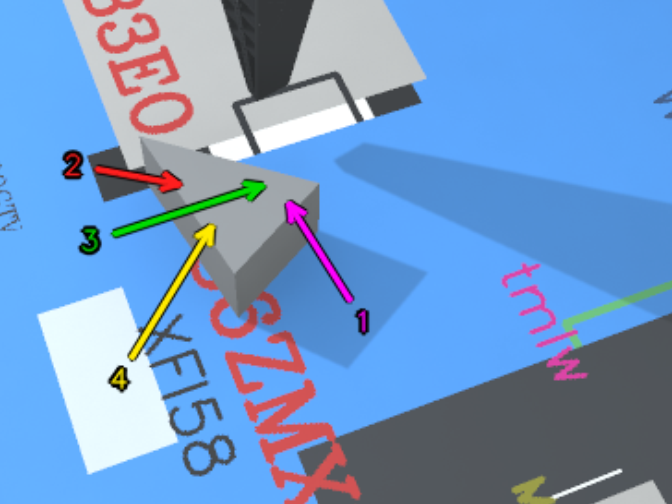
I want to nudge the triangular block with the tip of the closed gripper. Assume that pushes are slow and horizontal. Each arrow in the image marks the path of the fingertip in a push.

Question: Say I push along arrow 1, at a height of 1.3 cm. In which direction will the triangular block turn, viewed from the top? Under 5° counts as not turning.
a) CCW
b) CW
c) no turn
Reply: a
